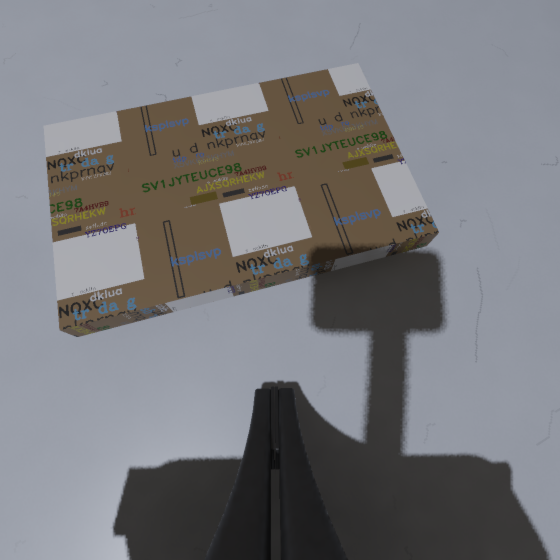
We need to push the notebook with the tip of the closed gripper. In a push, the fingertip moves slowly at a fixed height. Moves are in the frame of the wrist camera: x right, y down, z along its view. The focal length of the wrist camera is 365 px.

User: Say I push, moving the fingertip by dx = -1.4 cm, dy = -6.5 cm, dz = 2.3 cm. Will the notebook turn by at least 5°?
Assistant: No
